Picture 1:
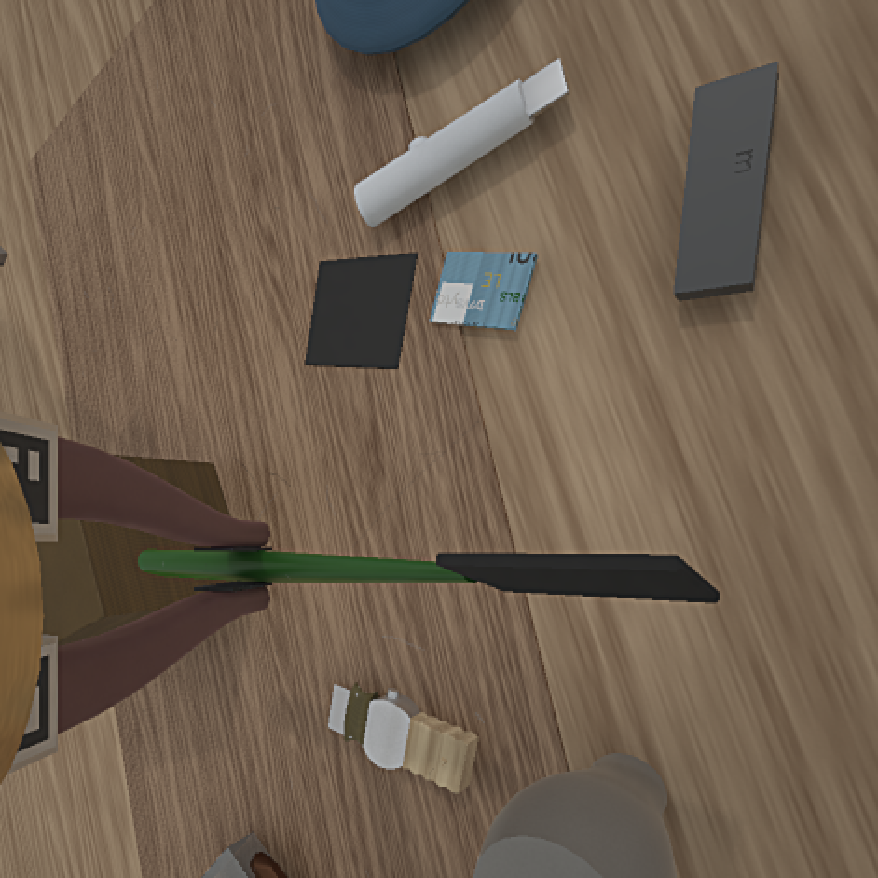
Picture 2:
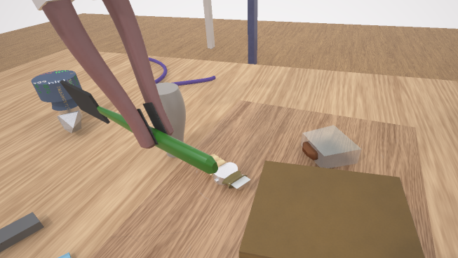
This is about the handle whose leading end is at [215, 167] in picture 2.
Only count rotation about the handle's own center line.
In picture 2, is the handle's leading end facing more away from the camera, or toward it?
toward
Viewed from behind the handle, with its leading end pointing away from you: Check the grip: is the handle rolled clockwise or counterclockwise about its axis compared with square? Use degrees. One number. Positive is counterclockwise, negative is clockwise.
-13
